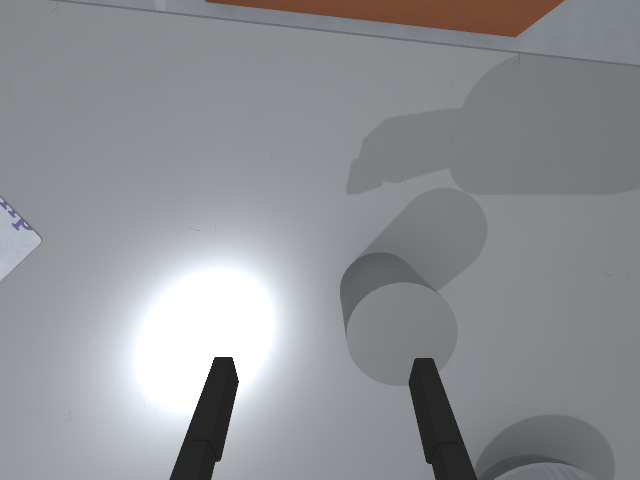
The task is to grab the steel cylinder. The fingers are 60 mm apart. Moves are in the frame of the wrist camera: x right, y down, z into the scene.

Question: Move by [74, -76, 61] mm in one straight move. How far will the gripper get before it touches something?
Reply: All the way
